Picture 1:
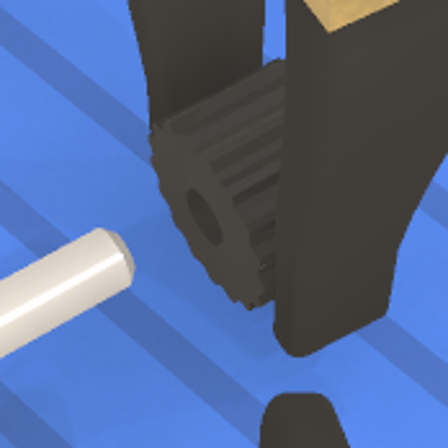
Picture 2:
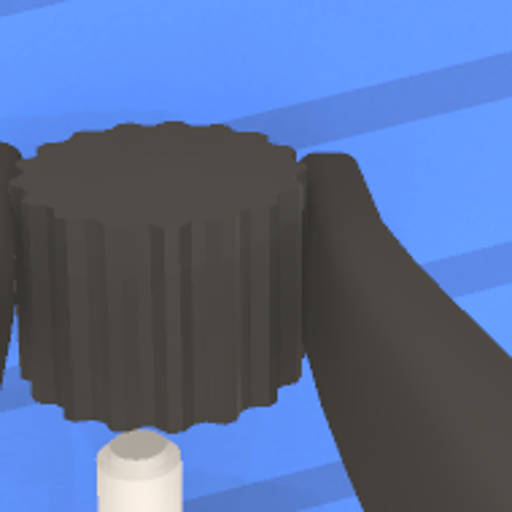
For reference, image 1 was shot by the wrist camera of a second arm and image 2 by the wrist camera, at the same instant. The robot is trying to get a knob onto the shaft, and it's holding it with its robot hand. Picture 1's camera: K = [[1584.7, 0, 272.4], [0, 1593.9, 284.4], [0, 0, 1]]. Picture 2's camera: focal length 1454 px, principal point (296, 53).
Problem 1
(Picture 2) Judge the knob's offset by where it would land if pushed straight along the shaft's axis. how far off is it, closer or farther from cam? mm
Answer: closer, 2.5 mm
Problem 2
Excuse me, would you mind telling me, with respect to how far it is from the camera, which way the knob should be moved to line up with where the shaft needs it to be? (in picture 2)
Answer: Farther from the camera
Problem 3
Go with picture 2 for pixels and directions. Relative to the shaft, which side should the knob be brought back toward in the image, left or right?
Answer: Left
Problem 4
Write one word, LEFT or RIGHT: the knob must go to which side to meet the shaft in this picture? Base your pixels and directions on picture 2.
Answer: LEFT
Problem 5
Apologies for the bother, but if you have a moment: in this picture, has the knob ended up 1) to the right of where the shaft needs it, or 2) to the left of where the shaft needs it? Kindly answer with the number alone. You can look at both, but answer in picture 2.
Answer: 1
